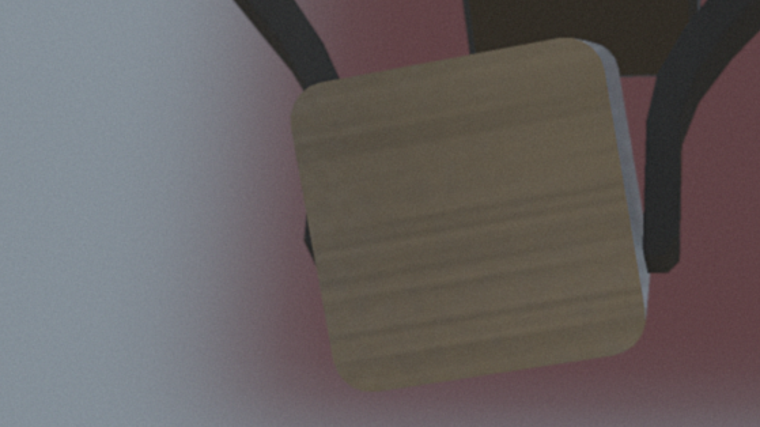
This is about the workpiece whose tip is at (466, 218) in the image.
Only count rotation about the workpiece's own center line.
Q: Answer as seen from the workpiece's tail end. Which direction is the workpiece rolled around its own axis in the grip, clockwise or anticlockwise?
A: clockwise

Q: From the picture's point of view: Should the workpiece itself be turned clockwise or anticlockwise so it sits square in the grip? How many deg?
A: 9° clockwise

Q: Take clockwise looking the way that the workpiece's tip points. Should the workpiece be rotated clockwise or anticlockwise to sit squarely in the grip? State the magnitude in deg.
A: 9° anticlockwise
